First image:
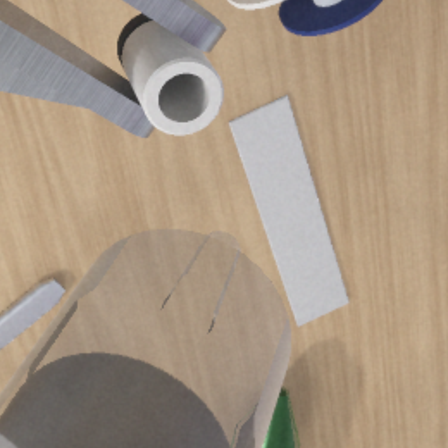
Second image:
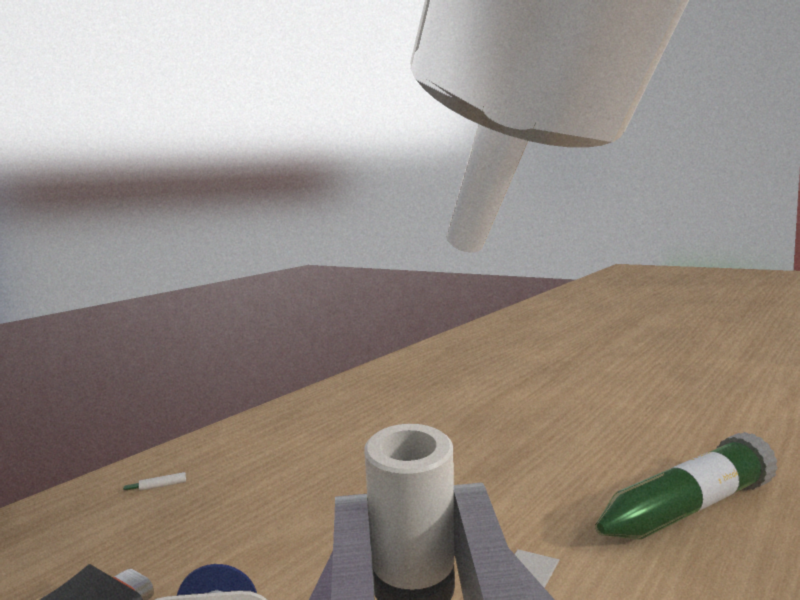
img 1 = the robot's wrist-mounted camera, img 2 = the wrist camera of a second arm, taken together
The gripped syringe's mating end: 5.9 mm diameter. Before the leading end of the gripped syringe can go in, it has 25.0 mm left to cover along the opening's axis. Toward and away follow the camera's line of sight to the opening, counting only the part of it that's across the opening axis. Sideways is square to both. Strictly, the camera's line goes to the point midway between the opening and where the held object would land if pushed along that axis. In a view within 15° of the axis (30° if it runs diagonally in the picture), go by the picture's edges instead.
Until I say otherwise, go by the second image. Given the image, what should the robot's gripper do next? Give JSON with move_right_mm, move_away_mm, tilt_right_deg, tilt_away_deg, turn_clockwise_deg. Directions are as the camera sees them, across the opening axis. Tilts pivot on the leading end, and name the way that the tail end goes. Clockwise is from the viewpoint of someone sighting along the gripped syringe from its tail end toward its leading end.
{"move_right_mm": -7.6, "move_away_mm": -6.2, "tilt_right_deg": -16, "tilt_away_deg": 21, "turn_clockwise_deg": 0}
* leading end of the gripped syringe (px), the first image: [221, 248]
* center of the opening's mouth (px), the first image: [184, 98]
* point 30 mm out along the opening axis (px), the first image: [240, 193]
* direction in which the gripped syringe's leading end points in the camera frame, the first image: [0.33, -0.37, 0.87]
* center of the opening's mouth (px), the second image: [408, 444]
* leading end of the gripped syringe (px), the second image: [464, 240]
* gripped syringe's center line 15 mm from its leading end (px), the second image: [503, 130]
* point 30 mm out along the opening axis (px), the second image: [399, 213]
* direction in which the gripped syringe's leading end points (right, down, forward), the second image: [-0.22, 0.73, 0.65]
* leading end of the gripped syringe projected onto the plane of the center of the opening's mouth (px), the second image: [465, 419]
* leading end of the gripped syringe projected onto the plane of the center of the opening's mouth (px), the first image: [177, 163]

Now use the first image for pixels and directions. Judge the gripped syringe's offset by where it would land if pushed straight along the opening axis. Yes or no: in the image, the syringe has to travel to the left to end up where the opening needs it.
No

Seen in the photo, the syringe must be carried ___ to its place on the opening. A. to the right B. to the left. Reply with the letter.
A

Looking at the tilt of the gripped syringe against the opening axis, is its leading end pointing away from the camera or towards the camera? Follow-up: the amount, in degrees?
15° away
